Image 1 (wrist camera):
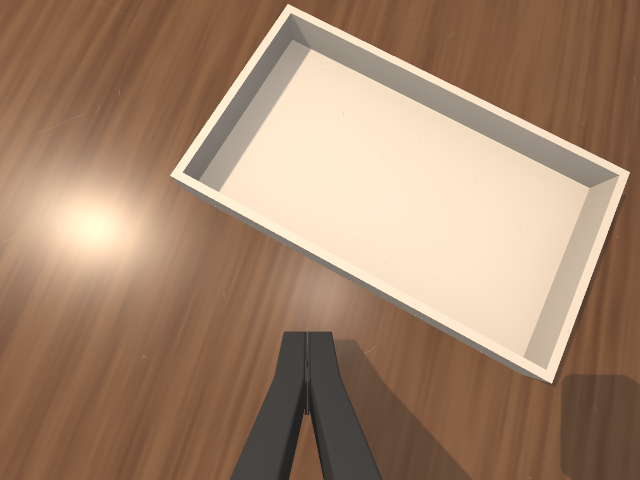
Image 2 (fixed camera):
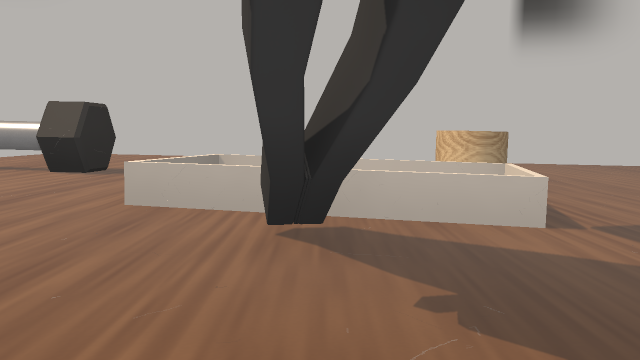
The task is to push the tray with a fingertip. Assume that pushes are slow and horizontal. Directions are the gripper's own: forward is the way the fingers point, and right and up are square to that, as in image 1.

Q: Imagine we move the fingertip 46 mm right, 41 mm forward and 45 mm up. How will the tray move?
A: It slides, and turns counterclockwise by about 15° (seen from above).
